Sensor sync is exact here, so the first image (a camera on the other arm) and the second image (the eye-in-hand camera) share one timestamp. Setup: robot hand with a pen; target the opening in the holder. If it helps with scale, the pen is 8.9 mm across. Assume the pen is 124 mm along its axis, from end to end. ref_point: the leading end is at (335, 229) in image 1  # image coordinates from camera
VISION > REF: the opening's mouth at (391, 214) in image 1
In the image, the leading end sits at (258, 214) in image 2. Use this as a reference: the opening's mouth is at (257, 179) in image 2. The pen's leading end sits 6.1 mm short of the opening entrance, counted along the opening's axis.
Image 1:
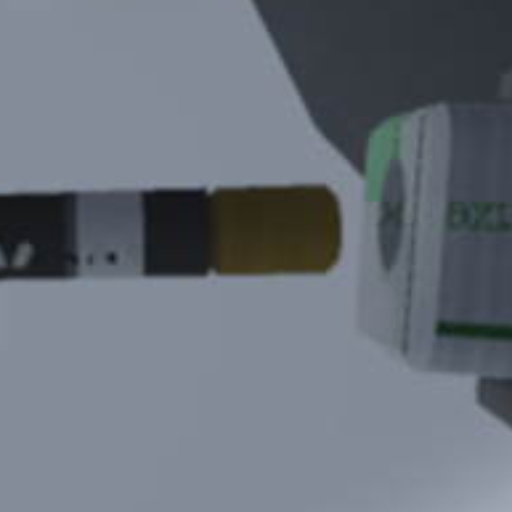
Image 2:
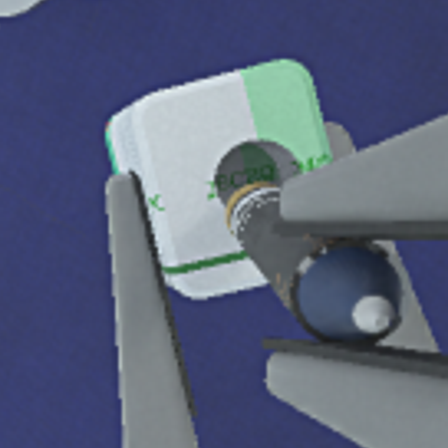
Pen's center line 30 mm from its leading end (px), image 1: (30, 236)
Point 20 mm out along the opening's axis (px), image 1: (190, 203)
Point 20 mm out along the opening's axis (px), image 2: (280, 179)
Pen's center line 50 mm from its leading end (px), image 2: (289, 241)
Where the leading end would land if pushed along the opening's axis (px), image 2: (252, 213)
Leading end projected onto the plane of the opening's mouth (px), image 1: (400, 232)
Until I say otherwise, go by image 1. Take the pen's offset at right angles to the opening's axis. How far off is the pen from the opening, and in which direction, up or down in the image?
1.8 mm down
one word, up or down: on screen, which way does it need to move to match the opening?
up
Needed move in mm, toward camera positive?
-4.6 mm
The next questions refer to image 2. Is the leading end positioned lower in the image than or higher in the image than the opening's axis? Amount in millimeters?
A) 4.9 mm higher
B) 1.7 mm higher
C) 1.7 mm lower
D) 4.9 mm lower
D
